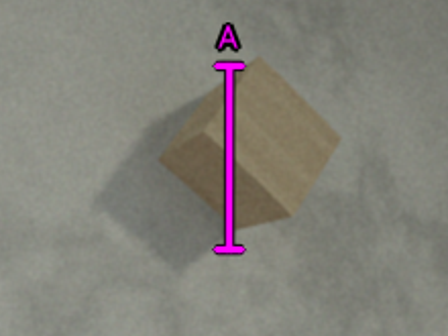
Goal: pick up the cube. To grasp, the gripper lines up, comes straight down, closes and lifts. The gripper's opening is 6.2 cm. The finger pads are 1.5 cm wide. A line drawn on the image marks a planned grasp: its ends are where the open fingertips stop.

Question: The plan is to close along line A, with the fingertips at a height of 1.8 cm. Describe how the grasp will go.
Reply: It's held firmly, and lifts cleanly.
